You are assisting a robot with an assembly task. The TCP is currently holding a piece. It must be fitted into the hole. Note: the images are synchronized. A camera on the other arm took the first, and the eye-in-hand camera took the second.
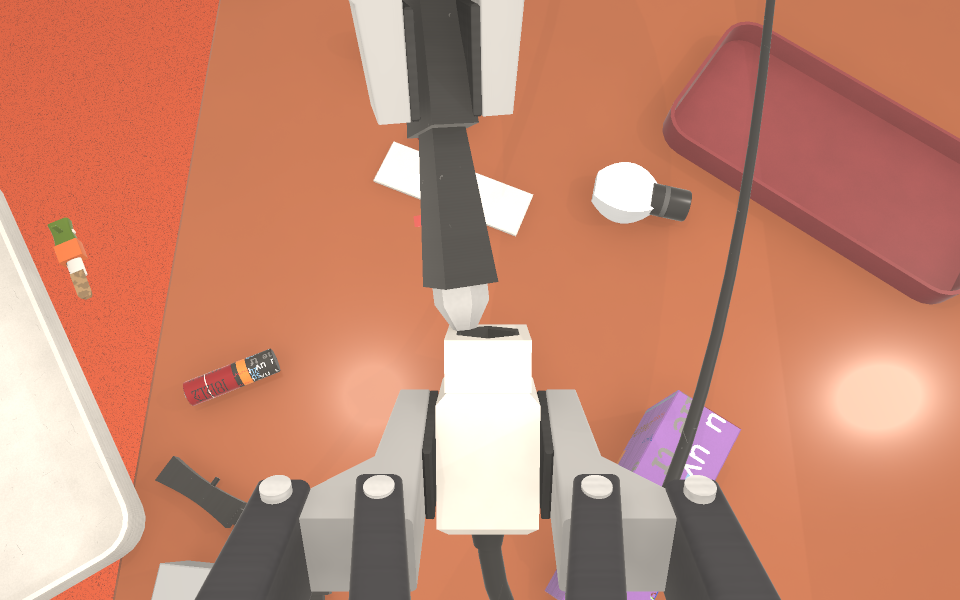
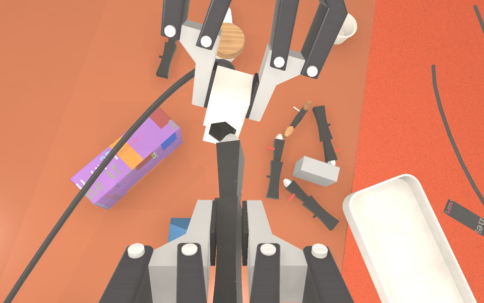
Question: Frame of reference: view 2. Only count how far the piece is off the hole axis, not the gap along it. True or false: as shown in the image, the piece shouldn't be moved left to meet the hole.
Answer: False
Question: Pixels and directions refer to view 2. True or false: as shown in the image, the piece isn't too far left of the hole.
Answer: True
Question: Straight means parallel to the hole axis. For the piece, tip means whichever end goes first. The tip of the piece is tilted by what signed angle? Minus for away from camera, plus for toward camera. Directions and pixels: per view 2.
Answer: +2°
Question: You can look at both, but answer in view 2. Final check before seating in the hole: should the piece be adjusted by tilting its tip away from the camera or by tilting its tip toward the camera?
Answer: It should be adjusted by tilting its tip 2° away from the camera.
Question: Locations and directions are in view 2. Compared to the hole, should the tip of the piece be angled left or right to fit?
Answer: Right.
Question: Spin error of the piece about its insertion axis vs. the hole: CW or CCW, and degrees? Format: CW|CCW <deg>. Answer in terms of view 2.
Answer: CCW 24
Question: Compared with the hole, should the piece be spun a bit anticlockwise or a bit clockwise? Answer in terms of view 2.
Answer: clockwise
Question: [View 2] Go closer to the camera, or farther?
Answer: Closer.
